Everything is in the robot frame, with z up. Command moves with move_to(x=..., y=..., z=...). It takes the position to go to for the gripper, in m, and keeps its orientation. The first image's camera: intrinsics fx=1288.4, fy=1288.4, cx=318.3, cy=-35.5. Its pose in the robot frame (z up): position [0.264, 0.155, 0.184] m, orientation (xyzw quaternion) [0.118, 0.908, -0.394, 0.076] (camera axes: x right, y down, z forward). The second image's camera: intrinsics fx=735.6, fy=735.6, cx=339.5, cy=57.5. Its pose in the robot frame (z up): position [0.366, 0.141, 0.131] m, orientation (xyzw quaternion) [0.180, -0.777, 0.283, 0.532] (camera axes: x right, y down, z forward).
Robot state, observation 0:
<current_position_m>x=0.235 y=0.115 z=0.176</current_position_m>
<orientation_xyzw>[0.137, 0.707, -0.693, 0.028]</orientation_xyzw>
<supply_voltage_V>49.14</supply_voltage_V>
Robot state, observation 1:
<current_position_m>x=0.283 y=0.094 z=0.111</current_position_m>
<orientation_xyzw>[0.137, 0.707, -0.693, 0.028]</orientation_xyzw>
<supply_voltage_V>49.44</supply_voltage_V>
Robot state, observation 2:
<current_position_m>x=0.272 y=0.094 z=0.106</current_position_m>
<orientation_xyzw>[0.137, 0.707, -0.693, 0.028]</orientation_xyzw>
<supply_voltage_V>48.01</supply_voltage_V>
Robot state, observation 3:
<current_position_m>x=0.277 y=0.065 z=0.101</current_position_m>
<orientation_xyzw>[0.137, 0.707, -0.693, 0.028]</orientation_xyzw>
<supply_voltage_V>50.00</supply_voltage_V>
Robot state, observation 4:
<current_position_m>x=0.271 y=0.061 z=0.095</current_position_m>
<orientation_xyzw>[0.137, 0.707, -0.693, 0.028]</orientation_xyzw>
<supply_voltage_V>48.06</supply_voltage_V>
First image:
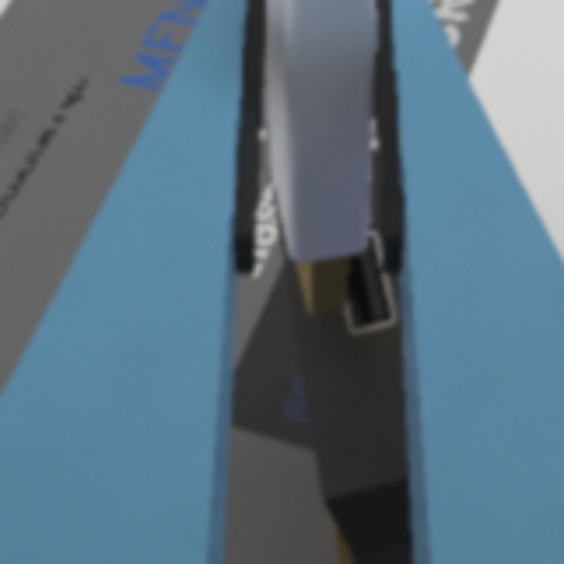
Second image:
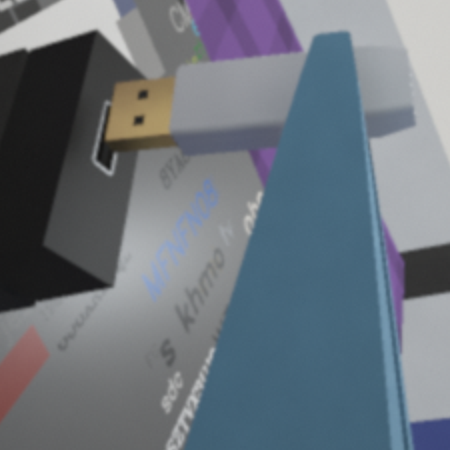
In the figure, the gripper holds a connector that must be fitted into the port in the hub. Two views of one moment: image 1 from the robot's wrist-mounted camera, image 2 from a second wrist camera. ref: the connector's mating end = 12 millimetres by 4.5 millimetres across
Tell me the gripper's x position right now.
0.271 m
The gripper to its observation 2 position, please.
move_to(x=0.272, y=0.094, z=0.106)
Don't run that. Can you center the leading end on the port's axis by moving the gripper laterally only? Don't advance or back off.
move_to(x=0.266, y=0.061, z=0.095)
